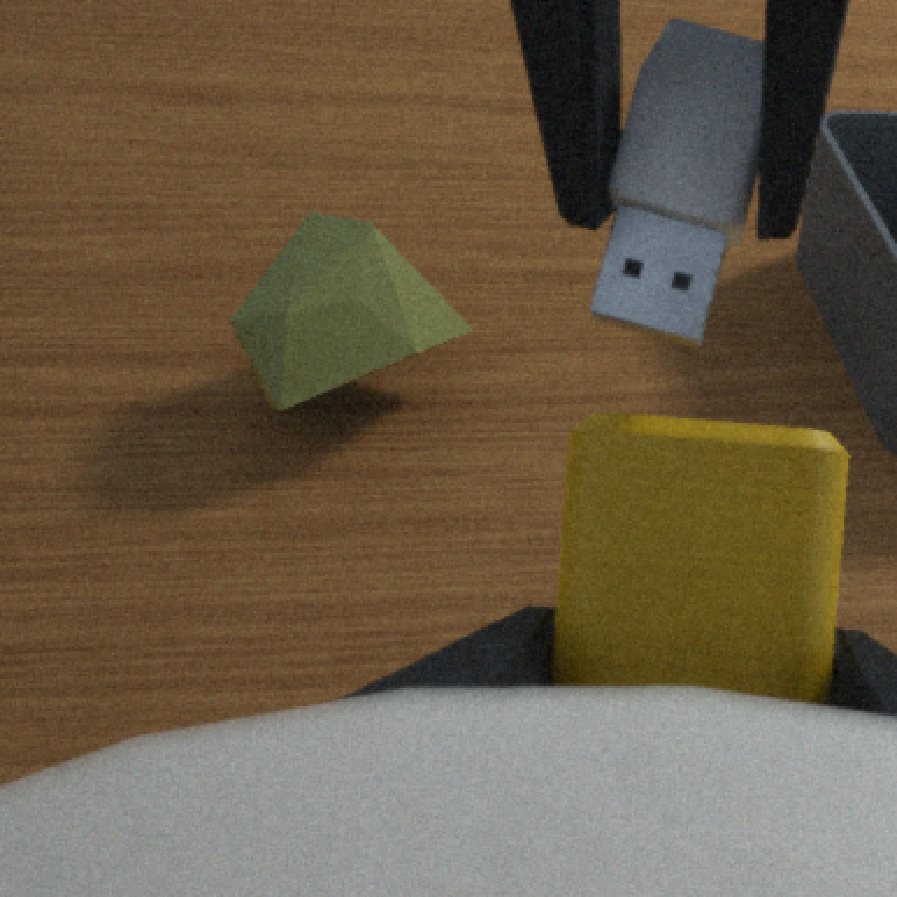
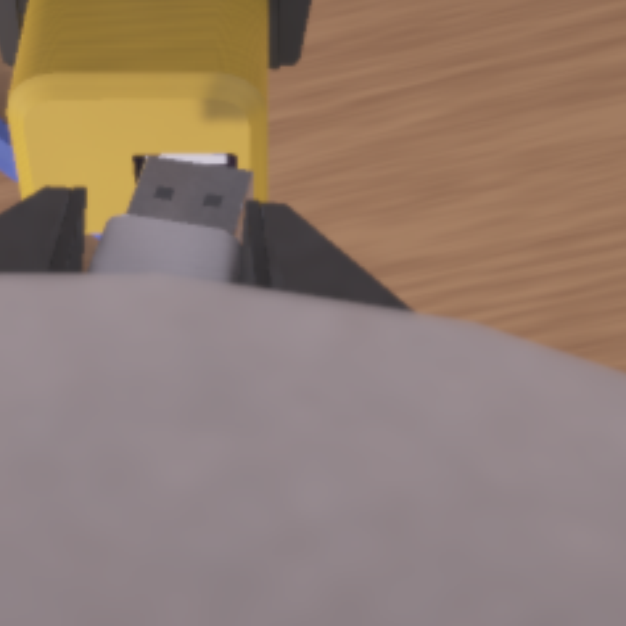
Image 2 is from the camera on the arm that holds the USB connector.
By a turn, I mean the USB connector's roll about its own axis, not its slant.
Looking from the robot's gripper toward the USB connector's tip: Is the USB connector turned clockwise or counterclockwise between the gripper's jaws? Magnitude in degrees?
4° counterclockwise
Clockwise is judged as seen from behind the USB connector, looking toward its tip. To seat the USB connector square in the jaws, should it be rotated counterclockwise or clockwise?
clockwise
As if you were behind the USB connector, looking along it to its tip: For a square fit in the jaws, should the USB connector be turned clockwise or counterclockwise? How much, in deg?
4° clockwise
